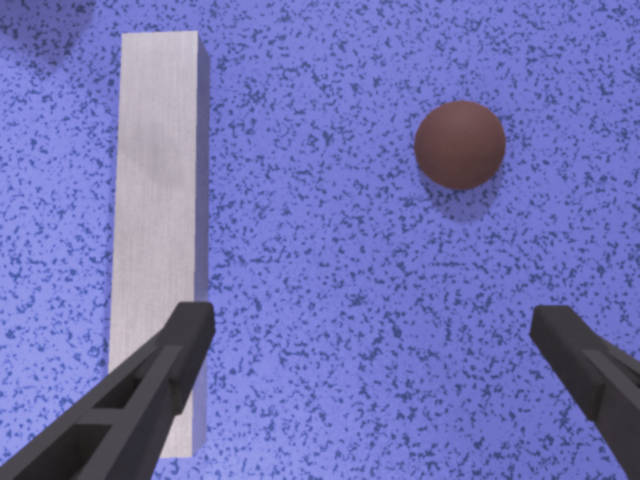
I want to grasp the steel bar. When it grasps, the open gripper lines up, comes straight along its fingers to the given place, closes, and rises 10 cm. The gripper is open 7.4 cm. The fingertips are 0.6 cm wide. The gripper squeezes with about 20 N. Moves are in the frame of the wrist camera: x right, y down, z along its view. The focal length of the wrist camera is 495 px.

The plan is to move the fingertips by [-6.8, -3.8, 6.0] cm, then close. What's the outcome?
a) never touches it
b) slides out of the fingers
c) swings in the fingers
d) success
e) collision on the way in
d

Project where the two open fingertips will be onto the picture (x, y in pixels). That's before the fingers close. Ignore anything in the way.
[61, 185] and [267, 186]

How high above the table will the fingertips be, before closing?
0.8 cm
